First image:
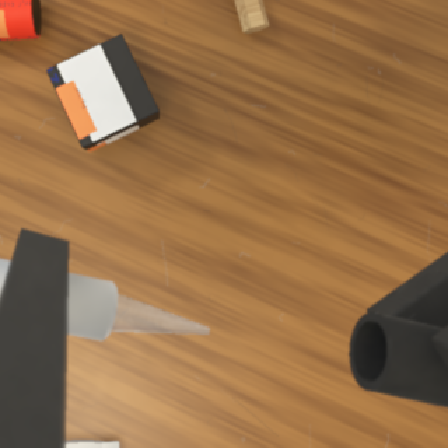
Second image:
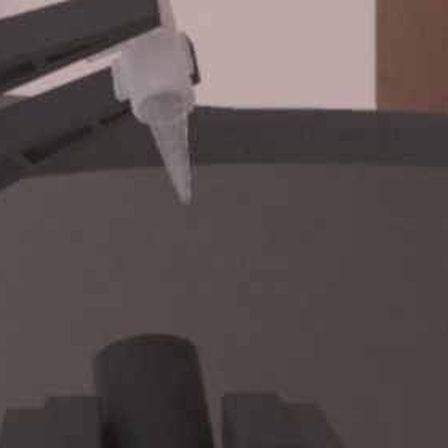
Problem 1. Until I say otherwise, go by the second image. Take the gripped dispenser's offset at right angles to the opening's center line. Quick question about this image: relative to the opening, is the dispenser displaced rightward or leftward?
It's displaced rightward.
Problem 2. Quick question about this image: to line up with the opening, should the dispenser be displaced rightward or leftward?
It should be displaced leftward.
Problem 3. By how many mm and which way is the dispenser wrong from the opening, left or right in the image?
11.0 mm right
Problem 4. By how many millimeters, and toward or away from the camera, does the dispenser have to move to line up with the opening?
6.9 mm toward the camera.
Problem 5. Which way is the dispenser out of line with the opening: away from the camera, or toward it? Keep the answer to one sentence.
It is out of line away from the camera.
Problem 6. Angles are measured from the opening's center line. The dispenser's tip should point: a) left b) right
a
